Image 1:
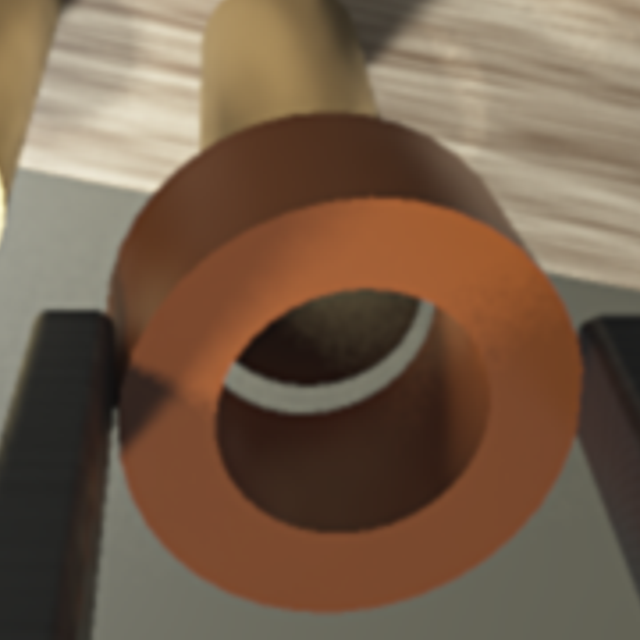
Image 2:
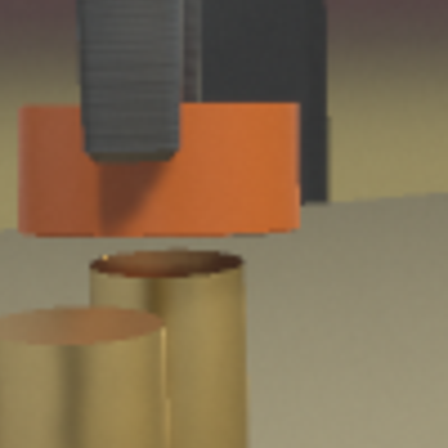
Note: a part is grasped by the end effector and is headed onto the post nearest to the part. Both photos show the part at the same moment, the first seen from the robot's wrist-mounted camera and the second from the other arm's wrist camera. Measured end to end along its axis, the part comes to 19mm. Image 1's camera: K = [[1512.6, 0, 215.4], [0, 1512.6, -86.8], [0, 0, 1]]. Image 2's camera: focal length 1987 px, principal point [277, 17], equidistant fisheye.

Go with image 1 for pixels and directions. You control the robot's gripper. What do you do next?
Tilt the part's back end 7 degrees left, pivoting on its leading end. Shift the part 0.9 mm away from the camera. Then push it straight on.
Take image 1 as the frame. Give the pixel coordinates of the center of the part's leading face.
[314, 303]
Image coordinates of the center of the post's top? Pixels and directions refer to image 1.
[309, 288]
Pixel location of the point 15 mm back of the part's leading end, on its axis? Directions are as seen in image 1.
[345, 389]
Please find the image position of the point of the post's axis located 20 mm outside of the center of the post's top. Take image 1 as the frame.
[324, 399]
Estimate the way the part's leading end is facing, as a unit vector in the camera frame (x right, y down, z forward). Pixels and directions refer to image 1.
[-0.12, -0.27, 0.95]
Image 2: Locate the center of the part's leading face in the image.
[159, 231]
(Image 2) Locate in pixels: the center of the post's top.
[166, 263]
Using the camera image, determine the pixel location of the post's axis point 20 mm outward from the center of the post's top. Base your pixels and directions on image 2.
[162, 131]
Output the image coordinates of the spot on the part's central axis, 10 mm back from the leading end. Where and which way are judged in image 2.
[158, 164]
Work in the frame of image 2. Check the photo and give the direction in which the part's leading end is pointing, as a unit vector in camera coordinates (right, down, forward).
[0.02, 1.00, -0.06]
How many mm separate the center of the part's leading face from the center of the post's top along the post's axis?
4.9 mm
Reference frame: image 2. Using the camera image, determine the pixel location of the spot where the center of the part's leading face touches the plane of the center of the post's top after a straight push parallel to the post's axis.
[160, 263]
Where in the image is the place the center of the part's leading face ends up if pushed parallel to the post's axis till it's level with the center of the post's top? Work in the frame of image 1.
[311, 279]
